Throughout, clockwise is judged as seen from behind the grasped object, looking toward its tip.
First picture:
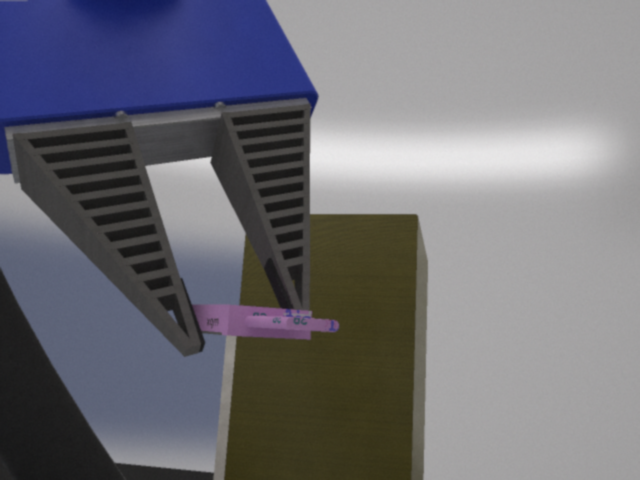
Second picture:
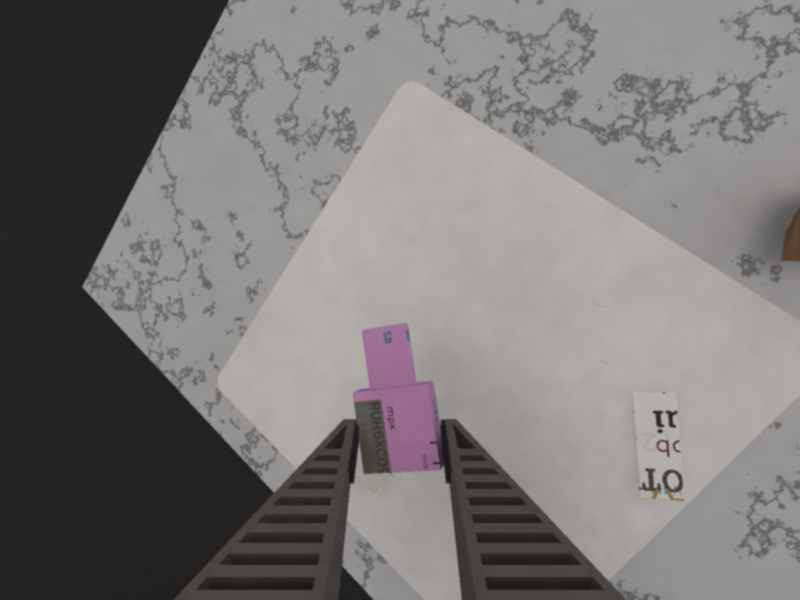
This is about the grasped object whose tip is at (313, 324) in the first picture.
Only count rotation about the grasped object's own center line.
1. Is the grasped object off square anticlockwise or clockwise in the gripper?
Anticlockwise

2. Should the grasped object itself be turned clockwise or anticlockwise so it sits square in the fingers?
Clockwise
